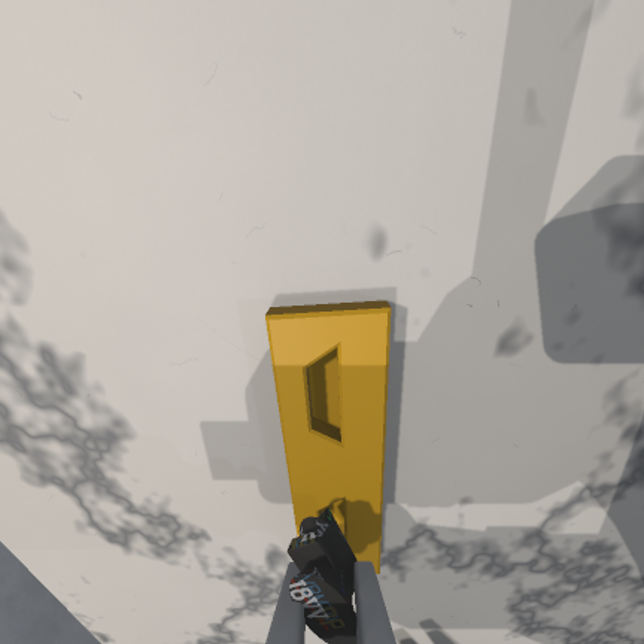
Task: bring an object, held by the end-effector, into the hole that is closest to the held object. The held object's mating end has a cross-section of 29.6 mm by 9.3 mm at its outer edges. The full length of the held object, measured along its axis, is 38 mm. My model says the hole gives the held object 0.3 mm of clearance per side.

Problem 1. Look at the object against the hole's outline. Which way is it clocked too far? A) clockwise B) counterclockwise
B
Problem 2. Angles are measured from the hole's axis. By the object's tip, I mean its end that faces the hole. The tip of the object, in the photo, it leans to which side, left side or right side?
right
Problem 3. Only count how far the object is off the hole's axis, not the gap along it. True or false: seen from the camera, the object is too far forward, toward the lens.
True
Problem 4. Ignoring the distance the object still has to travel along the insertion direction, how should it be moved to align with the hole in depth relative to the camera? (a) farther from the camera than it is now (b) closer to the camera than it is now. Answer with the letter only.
a
